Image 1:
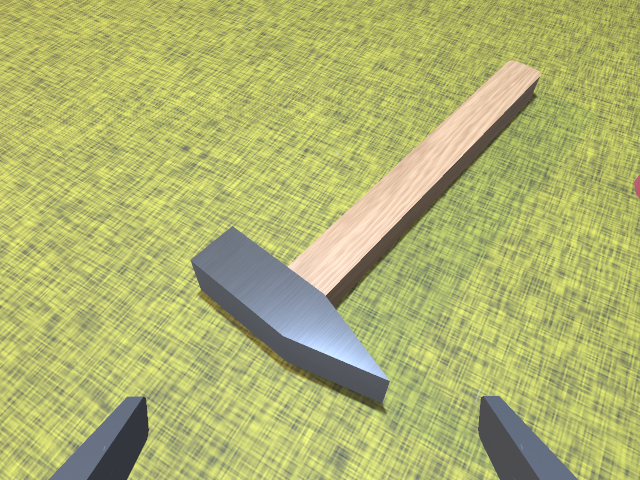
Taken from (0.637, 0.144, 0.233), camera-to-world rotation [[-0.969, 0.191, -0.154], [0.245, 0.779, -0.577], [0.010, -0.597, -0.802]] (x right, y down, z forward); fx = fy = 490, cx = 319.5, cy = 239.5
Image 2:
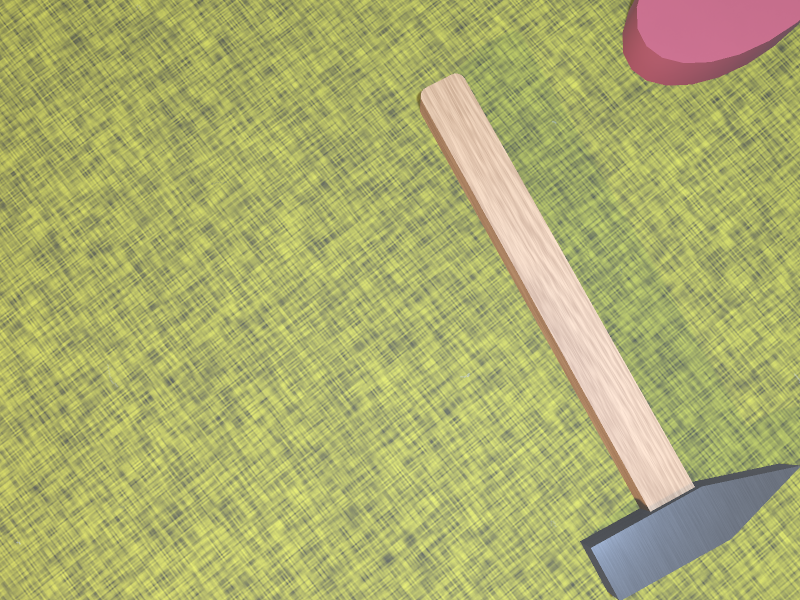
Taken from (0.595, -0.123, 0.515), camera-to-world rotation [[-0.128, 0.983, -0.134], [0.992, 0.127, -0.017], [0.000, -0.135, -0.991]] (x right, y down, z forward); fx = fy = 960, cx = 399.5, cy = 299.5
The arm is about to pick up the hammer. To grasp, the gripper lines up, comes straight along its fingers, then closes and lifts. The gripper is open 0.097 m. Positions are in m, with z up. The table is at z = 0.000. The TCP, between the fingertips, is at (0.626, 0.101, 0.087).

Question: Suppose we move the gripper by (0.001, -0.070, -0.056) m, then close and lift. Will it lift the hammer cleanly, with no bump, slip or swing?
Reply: No
